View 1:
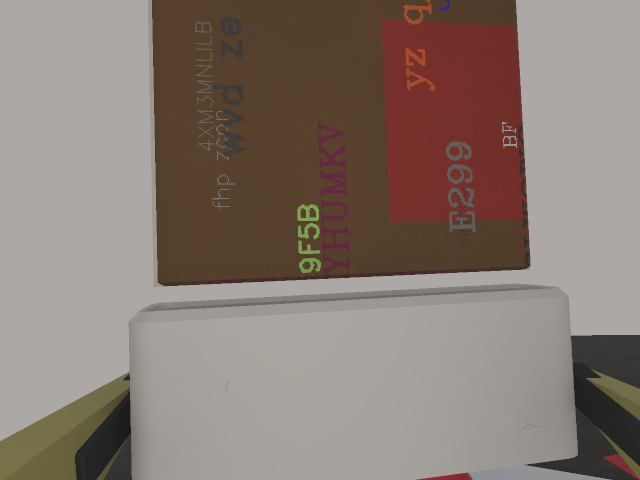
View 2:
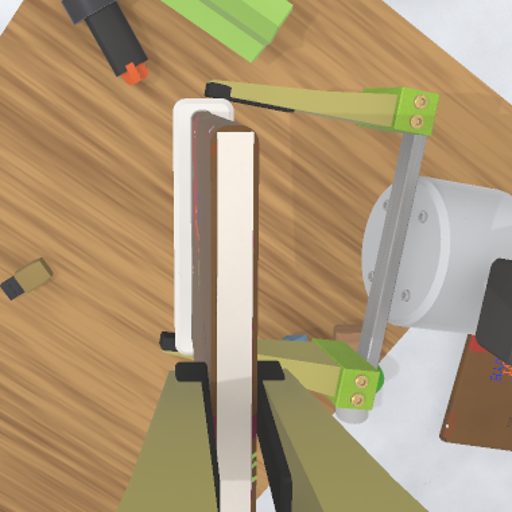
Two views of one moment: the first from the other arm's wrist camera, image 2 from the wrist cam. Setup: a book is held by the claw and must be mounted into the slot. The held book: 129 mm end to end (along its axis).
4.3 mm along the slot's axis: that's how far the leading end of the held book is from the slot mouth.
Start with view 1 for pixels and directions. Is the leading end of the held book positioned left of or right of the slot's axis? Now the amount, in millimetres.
0.1 mm left
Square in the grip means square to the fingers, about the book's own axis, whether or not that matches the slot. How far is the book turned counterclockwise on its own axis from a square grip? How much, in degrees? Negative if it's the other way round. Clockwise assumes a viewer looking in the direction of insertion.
0
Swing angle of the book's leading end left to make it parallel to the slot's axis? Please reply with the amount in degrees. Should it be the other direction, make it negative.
0
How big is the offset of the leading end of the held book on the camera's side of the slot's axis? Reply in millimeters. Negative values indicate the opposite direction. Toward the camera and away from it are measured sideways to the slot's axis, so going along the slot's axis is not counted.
0.0
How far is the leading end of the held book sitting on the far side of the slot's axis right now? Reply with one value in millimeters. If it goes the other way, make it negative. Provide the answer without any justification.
0.0
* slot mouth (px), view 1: (356, 295)
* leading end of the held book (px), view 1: (355, 276)
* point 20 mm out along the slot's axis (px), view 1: (353, 210)
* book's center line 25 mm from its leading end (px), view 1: (351, 171)
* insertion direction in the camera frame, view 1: [0.04, 1.00, -0.04]
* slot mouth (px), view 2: (202, 231)
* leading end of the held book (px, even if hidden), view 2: (202, 234)
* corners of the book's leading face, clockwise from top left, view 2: (194, 115), (210, 115), (210, 347), (195, 348)
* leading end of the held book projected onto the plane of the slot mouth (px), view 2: (202, 231)
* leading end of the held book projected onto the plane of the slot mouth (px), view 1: (356, 295)
